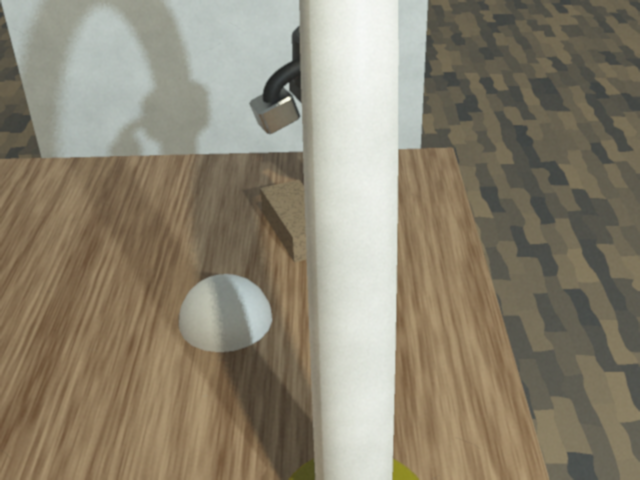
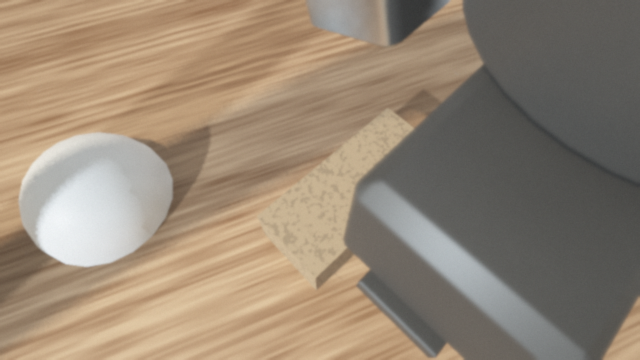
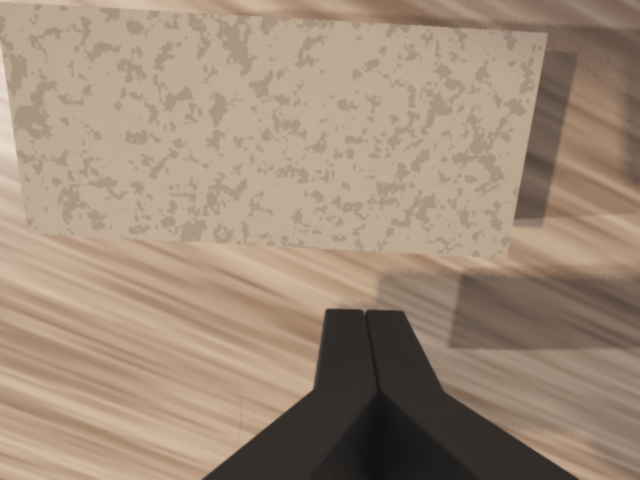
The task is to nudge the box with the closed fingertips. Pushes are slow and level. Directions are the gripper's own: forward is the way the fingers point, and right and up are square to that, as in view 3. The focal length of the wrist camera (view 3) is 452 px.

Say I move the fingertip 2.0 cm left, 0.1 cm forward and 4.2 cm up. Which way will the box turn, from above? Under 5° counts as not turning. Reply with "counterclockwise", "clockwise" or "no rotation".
no rotation

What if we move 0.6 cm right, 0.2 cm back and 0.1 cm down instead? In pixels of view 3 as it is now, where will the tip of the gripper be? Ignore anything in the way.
[389, 366]
